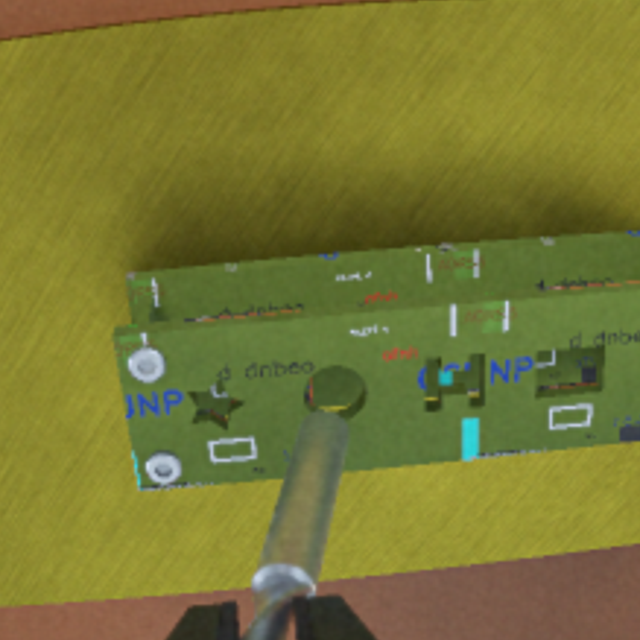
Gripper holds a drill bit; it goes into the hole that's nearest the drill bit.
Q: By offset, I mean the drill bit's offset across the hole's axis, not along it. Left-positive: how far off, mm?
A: 3 mm
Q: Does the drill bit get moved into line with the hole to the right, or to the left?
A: right
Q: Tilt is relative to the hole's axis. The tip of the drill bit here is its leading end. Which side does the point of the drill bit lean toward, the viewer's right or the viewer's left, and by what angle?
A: The viewer's right, 12°
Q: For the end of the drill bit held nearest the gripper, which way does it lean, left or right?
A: left
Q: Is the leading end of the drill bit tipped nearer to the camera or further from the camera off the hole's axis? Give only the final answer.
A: Further
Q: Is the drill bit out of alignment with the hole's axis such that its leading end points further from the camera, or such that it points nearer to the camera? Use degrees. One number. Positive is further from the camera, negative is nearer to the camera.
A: 3
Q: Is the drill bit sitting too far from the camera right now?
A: Yes
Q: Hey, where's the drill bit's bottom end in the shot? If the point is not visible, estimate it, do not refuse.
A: [325, 430]
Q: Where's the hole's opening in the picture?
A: [335, 394]
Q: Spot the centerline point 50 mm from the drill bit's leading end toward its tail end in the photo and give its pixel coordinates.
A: [278, 610]
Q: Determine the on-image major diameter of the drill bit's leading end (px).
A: 40 px
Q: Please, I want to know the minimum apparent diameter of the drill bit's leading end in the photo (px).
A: 35 px
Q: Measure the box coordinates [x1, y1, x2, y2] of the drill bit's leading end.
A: [305, 412, 345, 448]
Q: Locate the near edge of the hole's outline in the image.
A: [330, 366]
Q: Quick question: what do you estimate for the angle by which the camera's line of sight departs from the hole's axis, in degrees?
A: 29°
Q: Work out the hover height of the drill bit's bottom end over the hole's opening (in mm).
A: 10 mm
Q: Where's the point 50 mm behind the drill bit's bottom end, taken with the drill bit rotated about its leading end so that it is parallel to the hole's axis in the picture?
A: [355, 617]
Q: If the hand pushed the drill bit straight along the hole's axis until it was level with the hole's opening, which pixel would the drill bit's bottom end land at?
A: [320, 403]
